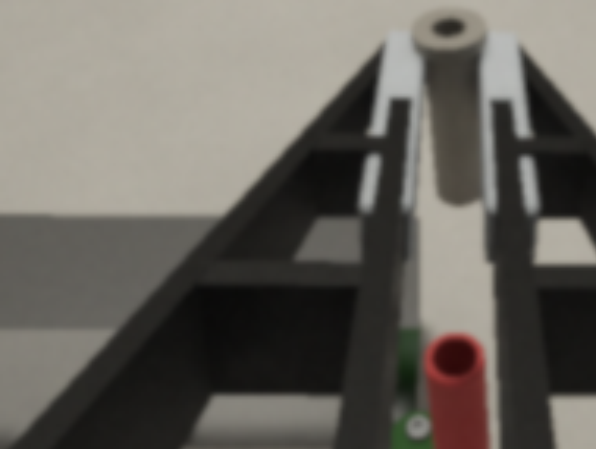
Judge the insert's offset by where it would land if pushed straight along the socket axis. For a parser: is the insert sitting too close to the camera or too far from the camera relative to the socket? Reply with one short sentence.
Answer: It is too far from the camera.
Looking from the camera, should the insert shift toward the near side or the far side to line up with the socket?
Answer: Near side
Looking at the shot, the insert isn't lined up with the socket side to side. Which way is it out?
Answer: Right
